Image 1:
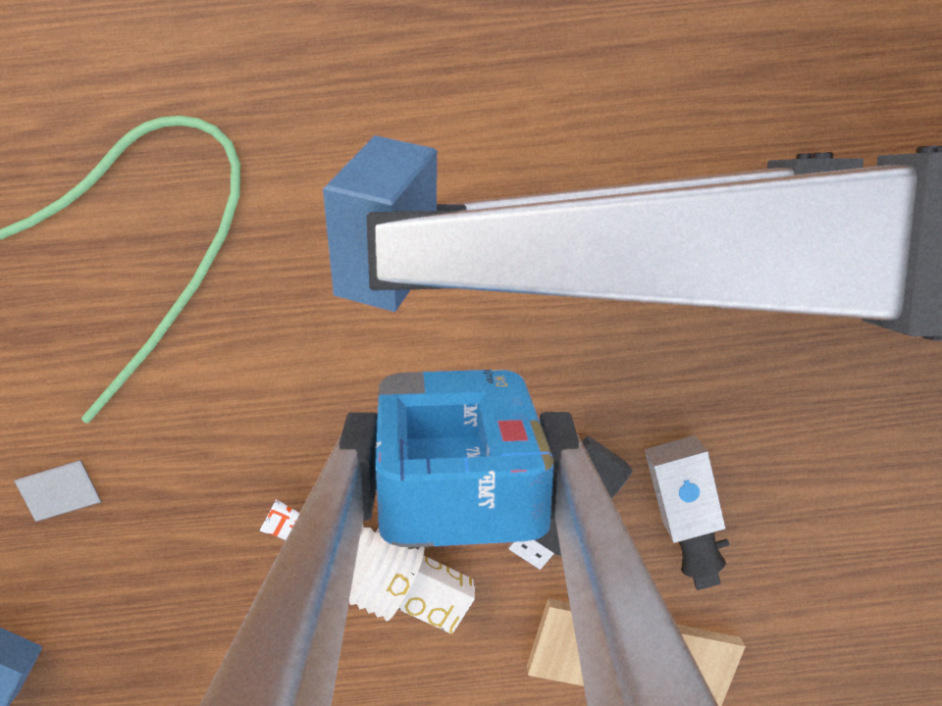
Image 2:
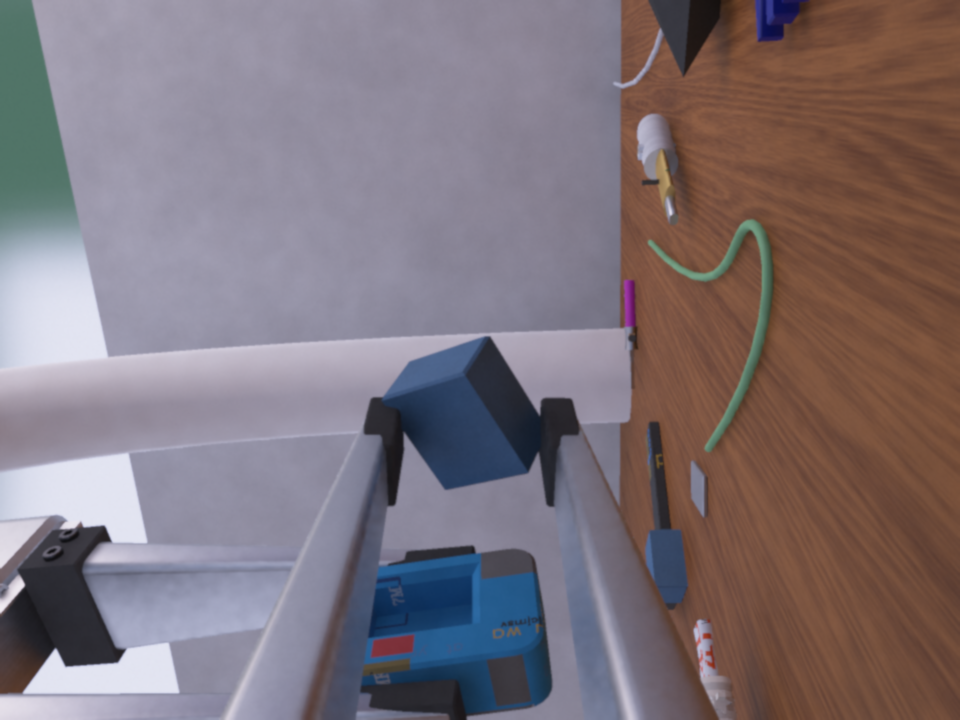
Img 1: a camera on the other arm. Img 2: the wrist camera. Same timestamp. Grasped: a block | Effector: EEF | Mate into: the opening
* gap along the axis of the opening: 26 mm
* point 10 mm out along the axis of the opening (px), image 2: (407, 565)
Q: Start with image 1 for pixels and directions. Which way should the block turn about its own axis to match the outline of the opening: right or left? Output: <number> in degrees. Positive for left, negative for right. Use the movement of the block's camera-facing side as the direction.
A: -25
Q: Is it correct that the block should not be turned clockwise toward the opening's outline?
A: Yes
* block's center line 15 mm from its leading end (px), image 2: (464, 411)
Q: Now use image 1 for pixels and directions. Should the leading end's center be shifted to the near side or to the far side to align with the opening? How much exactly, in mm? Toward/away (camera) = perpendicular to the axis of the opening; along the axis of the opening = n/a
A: 23 mm to the near side
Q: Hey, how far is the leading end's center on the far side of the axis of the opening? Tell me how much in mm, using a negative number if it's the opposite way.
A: 23
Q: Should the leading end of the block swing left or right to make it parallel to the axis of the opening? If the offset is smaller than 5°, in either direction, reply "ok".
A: ok
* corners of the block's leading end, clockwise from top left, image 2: (470, 451), (546, 433), (528, 473), (449, 489)
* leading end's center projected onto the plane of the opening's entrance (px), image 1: (390, 379)
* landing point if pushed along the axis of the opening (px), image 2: (514, 553)
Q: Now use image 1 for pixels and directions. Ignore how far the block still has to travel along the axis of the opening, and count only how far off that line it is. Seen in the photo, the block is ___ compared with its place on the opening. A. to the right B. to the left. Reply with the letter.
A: B
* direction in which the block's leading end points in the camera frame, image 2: [0.50, 0.79, 0.36]
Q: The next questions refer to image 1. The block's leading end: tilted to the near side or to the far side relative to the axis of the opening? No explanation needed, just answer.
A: far side
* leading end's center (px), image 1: (386, 275)
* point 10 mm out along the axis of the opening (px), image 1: (445, 380)
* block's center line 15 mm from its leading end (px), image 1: (384, 219)
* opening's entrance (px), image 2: (416, 599)
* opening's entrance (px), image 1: (446, 423)
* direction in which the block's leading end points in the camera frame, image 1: [-0.04, 0.73, 0.68]
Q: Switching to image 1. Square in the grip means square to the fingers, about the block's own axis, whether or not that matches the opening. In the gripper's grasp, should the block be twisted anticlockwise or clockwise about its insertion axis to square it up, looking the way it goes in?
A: Anticlockwise
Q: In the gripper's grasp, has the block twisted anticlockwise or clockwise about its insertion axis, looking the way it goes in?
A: Clockwise
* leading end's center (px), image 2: (497, 461)
